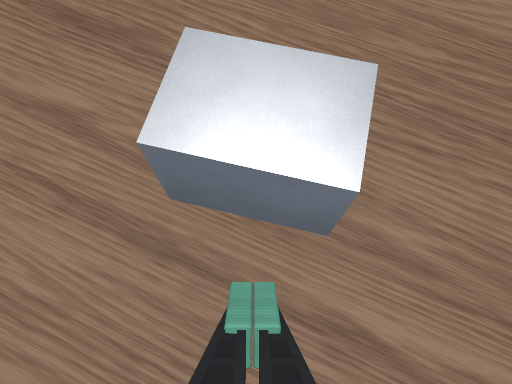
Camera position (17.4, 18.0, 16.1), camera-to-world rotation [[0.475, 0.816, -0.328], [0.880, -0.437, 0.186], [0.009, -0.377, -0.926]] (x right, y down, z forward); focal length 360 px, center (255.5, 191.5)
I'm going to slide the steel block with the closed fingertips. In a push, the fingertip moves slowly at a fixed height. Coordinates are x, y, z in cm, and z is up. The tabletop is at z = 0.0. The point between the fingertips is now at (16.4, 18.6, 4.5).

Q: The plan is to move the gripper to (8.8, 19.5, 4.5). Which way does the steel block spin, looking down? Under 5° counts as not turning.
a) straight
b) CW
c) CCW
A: b

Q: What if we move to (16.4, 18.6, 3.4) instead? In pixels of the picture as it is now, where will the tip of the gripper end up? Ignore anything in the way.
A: (252, 302)

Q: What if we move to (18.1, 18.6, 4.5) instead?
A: (280, 351)

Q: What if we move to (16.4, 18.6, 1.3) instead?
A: (252, 307)

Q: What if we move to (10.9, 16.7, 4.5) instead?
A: (132, 182)
